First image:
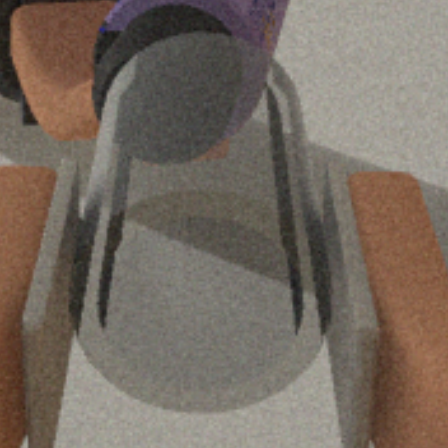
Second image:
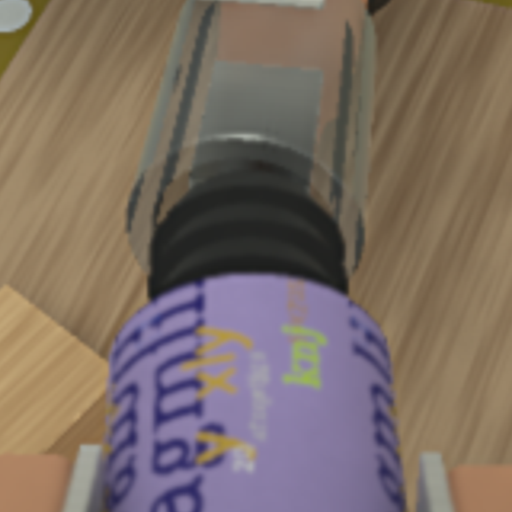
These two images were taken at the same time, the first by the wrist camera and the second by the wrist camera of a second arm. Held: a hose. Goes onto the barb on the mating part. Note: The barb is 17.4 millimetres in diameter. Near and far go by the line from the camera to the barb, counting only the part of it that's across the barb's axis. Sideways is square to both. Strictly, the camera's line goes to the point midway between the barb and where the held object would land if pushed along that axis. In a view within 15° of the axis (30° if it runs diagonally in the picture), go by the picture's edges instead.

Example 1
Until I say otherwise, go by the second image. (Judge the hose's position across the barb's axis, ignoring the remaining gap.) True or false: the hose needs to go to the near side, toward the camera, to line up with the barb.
True
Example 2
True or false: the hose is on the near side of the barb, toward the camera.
False
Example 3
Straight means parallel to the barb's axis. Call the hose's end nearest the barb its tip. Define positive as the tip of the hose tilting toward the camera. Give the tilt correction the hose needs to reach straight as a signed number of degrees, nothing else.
-8
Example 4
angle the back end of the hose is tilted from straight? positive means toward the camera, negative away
-8°
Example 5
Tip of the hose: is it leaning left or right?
Left.
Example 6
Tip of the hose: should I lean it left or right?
Right.
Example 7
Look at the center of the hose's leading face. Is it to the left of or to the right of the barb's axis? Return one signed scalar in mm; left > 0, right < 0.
0
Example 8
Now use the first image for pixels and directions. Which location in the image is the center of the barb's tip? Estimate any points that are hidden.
[156, 107]
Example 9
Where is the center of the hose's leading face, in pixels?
[202, 124]
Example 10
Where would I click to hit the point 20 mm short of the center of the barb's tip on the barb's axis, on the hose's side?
[121, 169]
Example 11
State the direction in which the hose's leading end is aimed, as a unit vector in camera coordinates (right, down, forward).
[0.02, -0.37, 0.93]
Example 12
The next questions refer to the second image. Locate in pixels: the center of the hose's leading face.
[244, 235]
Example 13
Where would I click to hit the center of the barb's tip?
[246, 225]
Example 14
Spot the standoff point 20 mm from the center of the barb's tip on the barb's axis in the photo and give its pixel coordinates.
[242, 81]
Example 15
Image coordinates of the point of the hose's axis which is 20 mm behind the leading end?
[263, 118]
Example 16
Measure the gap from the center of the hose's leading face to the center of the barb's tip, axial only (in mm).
5 mm
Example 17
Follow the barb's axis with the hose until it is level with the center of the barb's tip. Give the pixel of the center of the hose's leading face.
[245, 272]
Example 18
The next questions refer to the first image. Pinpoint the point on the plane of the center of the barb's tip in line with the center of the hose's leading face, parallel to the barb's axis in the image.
[208, 111]
